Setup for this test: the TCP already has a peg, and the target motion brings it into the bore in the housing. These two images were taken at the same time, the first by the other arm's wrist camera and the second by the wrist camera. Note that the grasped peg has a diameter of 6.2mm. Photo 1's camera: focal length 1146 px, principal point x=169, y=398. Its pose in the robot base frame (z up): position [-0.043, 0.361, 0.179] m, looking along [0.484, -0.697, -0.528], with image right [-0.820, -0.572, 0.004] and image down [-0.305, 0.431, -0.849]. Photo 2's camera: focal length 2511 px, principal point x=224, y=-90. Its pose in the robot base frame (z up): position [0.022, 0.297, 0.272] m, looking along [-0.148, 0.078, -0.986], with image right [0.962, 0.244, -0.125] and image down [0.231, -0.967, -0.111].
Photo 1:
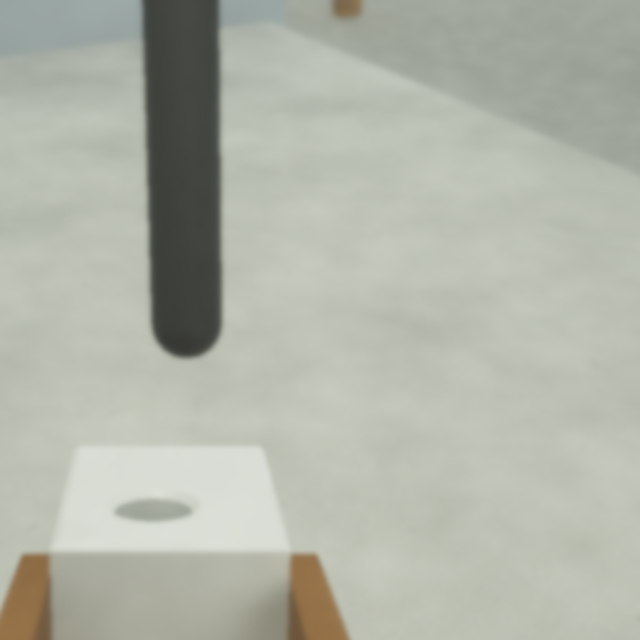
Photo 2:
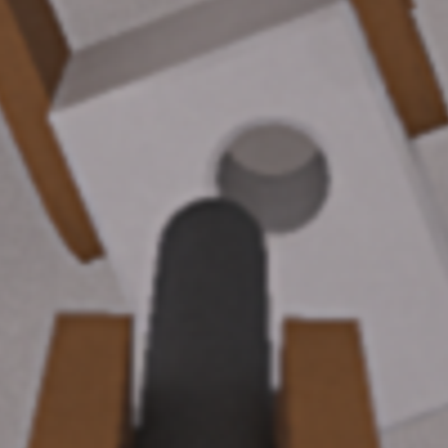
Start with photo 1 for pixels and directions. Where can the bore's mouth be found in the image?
x=153, y=504
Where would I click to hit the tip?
x=187, y=357
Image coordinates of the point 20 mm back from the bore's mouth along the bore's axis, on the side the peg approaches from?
x=152, y=286
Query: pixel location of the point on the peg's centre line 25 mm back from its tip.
x=181, y=54
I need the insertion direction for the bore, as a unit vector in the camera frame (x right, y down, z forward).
[0.00, 0.96, 0.26]
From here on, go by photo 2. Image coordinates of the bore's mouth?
x=273, y=182
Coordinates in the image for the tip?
x=212, y=238
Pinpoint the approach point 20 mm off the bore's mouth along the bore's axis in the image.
x=274, y=279
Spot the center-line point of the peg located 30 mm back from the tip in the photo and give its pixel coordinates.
x=206, y=408
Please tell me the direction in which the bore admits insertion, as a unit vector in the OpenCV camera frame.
[0.02, -0.16, 0.99]
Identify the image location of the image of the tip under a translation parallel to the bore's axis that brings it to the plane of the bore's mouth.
x=217, y=173
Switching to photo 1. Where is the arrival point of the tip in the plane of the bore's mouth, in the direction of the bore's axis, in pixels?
x=186, y=511
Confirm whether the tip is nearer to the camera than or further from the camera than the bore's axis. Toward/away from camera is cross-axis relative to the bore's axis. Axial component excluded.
nearer
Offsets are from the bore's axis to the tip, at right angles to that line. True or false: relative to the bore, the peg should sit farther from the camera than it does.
True
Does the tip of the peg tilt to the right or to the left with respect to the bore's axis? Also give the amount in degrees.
right, 1°
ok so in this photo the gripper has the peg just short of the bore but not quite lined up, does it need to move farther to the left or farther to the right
farther to the left
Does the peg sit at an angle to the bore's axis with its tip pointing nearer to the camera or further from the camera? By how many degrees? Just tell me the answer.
further, 1°
